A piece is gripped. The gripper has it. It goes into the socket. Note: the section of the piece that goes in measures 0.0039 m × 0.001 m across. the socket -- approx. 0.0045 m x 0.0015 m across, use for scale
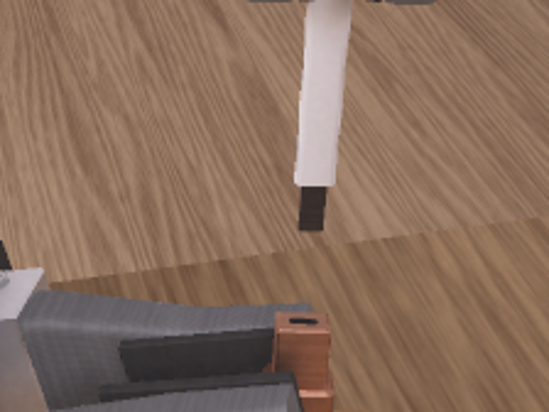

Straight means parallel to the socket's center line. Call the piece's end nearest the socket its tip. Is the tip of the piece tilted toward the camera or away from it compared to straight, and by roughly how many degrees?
Away from the camera, 13°
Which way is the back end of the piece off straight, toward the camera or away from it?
Toward the camera, by 13°.
